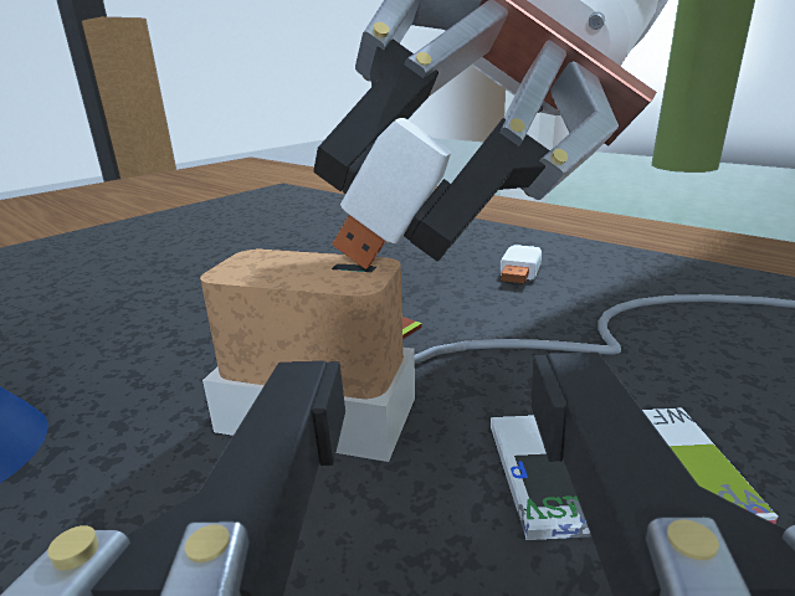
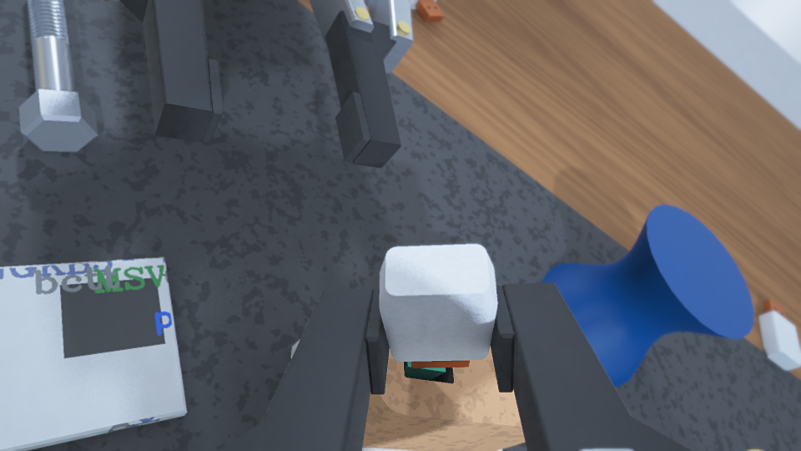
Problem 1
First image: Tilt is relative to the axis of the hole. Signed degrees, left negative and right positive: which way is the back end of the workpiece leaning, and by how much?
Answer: +30.7°
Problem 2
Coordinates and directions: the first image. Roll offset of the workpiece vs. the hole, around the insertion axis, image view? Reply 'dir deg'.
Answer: cw 2.5
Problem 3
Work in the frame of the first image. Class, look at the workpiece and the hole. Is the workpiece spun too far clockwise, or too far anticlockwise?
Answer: clockwise
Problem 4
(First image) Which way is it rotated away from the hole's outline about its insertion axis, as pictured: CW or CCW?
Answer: CW
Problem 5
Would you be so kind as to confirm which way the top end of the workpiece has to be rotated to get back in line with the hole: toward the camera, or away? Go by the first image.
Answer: Away
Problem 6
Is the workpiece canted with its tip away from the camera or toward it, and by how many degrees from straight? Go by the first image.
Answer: Tip away from the camera, 13.6°
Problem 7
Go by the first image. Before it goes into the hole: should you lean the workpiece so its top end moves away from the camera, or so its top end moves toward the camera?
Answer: away
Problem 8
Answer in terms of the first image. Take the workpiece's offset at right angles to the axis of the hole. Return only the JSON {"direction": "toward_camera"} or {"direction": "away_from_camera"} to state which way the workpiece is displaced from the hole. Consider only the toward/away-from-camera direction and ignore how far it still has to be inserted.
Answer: {"direction": "toward_camera"}
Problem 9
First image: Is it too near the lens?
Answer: Yes
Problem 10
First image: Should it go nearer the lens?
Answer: No
